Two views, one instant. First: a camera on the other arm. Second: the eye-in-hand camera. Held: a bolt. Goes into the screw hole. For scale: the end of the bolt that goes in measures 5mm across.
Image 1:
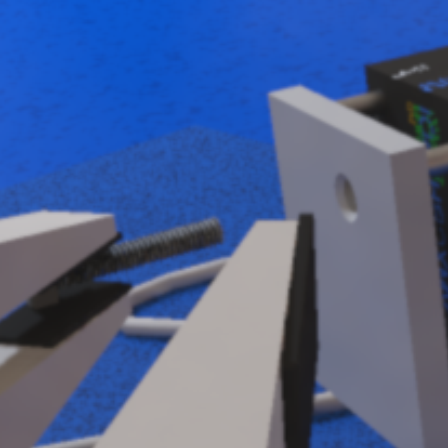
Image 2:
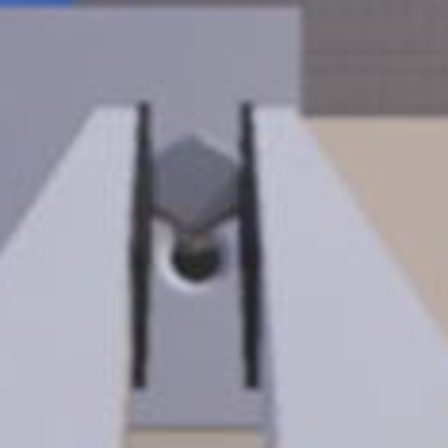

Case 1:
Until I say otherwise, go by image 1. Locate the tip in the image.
(218, 230)

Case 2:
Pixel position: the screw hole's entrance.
(345, 197)

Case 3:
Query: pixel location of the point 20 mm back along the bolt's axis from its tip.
(107, 261)

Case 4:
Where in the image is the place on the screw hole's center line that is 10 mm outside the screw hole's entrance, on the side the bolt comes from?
(294, 211)

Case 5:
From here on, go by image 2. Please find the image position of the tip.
(195, 228)

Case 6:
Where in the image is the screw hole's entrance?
(195, 256)

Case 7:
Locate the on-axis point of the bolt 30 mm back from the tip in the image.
(195, 189)

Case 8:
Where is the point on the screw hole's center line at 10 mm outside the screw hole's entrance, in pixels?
(195, 248)

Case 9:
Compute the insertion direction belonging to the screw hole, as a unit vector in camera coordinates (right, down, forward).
[0.00, 0.13, 0.99]

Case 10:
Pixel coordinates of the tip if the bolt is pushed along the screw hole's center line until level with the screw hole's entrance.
(195, 251)

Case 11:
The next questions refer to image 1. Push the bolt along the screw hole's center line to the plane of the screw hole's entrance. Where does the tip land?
(344, 196)

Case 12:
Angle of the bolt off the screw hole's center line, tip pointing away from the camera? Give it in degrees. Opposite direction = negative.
0

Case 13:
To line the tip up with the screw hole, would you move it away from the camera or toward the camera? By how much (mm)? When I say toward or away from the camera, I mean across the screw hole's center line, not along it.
Toward, 1 mm

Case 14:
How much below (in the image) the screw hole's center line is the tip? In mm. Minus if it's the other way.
0
